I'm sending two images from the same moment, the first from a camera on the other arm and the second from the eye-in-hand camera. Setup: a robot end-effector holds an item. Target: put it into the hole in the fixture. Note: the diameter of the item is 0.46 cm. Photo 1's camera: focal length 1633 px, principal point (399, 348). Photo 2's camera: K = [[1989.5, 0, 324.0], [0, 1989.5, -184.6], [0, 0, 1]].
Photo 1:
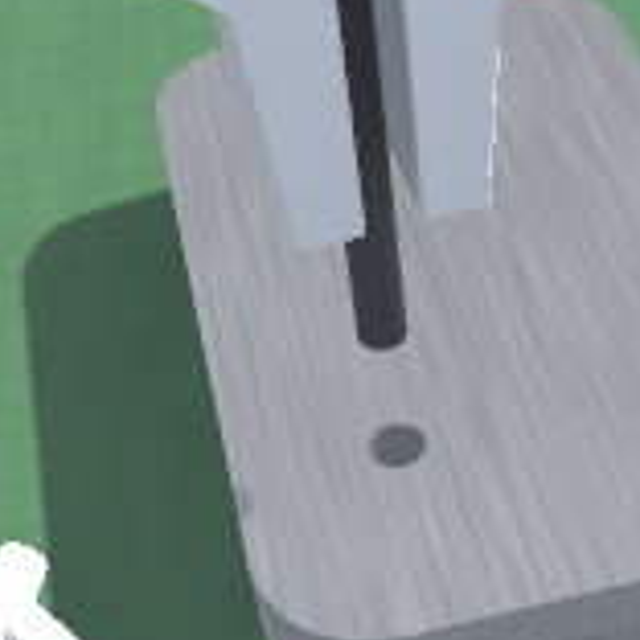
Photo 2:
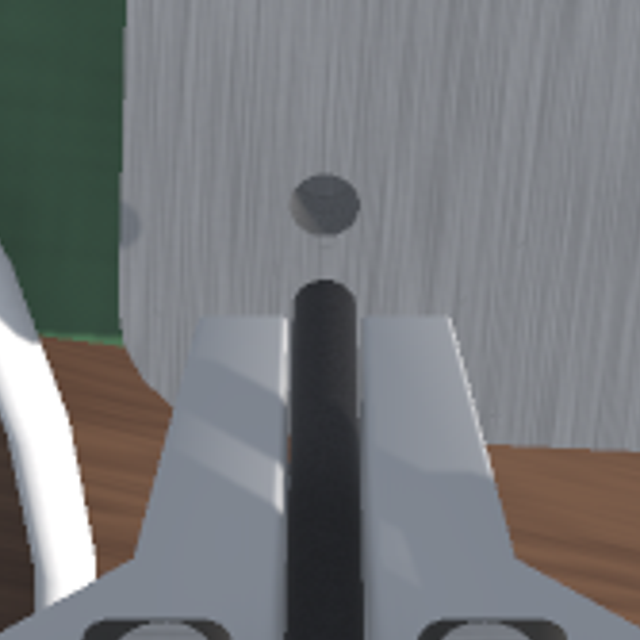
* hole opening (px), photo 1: (397, 445)
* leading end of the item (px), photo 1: (382, 332)
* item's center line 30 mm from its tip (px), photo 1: (348, 53)
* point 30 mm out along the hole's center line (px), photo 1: (367, 205)
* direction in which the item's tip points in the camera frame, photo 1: [0.08, 0.71, 0.70]
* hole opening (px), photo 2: (324, 205)
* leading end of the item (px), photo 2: (324, 307)
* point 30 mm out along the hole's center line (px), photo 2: (324, 440)
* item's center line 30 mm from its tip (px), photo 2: (324, 596)
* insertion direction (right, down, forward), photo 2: [0.00, -0.33, 0.95]
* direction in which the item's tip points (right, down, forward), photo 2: [0.00, -0.33, 0.95]
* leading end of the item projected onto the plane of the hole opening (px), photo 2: (324, 202)
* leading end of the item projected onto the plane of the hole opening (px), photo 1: (395, 443)

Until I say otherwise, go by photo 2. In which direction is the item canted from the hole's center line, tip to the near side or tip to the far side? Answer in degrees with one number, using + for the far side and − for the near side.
0

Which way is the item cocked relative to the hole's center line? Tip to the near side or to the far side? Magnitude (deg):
0°

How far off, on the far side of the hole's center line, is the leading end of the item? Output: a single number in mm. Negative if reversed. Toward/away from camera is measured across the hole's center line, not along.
-0.3

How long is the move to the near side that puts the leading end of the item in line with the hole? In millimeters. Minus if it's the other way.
-0.3

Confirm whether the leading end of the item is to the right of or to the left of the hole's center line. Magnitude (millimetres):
0.0 mm
